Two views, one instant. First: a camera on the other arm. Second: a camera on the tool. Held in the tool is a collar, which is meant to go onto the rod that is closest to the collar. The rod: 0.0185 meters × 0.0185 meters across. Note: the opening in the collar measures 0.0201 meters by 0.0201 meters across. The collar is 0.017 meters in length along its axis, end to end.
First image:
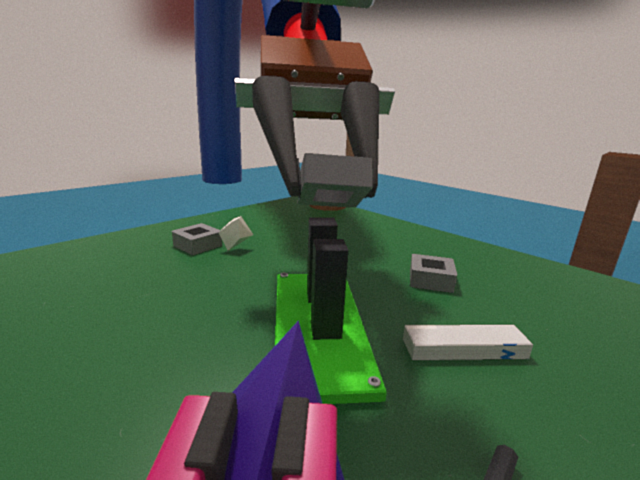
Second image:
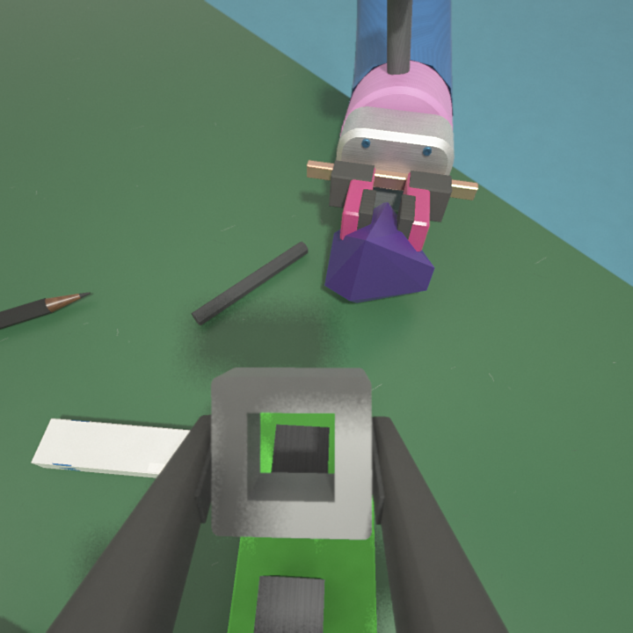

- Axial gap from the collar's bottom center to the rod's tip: 28 mm
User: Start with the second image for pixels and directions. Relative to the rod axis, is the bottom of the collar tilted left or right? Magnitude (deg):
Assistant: Right, 3.4°
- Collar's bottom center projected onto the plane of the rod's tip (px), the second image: (299, 460)
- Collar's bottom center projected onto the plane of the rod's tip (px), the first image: (330, 242)
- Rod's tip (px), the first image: (330, 244)
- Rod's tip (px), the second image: (300, 453)
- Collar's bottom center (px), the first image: (332, 196)
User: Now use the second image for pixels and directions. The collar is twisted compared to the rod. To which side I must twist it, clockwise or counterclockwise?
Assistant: Clockwise
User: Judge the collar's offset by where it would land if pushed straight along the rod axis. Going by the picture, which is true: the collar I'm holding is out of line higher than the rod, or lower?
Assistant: lower
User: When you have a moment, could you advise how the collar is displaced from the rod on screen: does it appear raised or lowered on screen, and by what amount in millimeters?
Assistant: Lowered, 2 mm
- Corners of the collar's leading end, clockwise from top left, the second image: (230, 367), (365, 367), (366, 504), (230, 502)
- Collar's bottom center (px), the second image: (297, 435)
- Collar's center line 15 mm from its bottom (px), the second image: (291, 454)
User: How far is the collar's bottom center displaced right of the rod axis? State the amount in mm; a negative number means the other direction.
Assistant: 0
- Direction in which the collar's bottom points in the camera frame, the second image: [0.05, 0.00, 1.00]
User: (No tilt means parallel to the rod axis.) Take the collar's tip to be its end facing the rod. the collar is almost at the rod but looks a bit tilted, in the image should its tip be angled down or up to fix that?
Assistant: its tip should be angled down.
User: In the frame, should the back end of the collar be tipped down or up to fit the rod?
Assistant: up
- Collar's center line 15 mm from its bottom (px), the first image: (332, 171)
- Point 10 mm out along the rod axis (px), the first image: (331, 228)
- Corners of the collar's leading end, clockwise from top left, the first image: (303, 182), (373, 187), (356, 207), (297, 204)
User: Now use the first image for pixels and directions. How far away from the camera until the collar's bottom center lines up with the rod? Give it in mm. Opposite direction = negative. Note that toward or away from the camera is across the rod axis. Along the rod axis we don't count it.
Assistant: -2
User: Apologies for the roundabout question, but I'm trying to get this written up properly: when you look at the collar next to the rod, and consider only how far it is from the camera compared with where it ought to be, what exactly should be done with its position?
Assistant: Move it closer to the camera
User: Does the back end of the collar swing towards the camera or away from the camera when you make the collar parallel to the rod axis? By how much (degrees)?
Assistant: Towards, 33.0°
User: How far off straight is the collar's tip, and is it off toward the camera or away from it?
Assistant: 33.0°, toward the camera
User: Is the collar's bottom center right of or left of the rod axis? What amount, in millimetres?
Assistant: 0 mm
